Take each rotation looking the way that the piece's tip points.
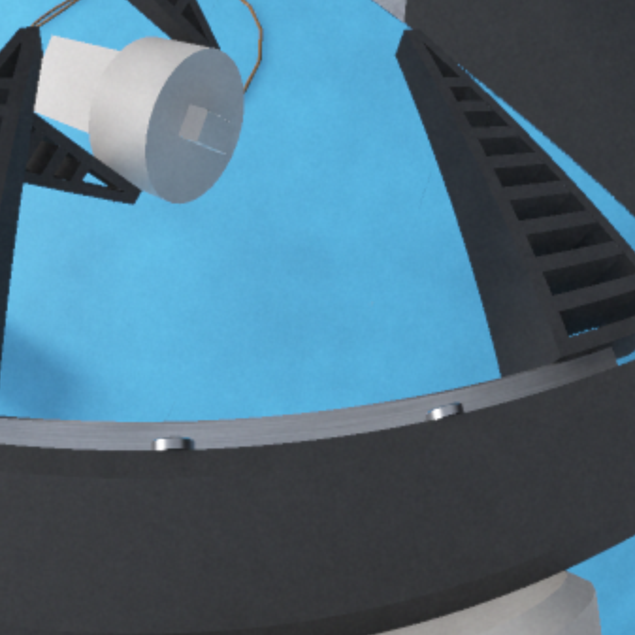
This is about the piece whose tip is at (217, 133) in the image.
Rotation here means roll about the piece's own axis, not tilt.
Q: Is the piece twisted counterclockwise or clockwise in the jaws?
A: Clockwise
